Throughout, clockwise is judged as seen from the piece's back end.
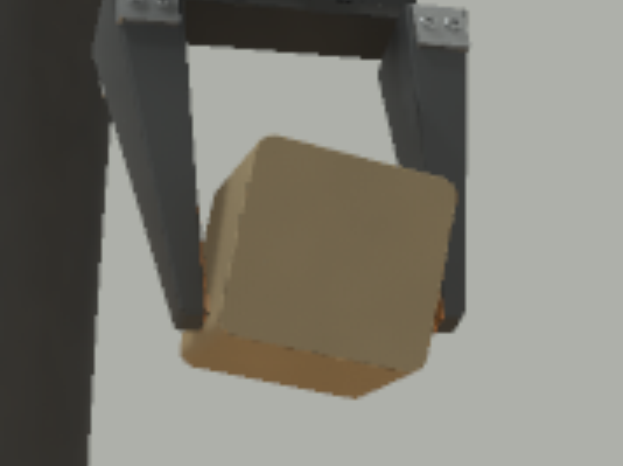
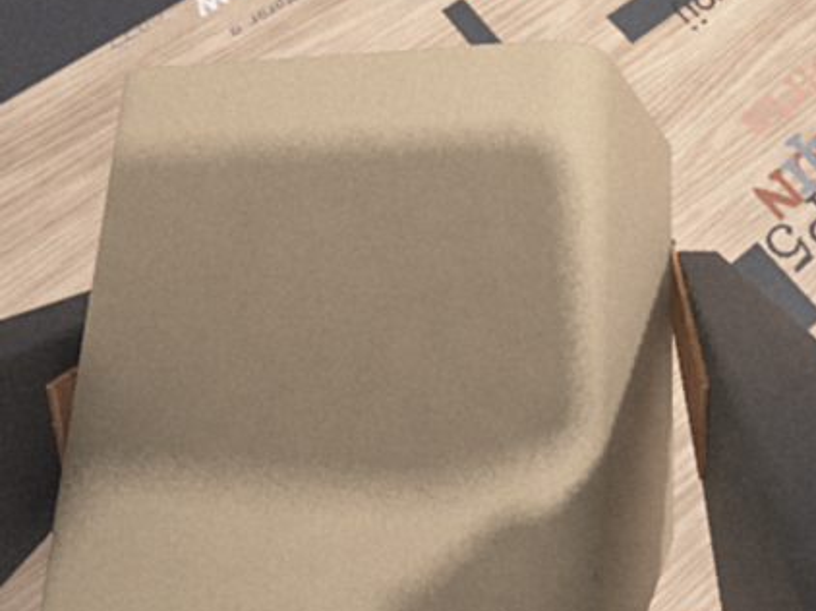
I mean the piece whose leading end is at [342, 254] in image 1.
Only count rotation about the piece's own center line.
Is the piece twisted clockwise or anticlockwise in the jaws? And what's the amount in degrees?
12° anticlockwise
